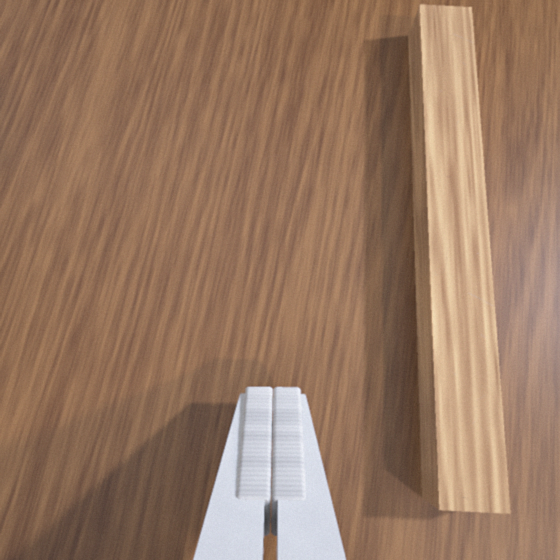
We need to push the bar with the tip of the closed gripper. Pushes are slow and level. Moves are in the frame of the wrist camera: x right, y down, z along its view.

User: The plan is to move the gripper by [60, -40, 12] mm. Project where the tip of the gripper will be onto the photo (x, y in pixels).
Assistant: [478, 257]

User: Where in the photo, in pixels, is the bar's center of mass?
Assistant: [449, 227]

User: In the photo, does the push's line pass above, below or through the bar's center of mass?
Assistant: Below it

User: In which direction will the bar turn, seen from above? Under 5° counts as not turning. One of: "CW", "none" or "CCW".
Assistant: CCW
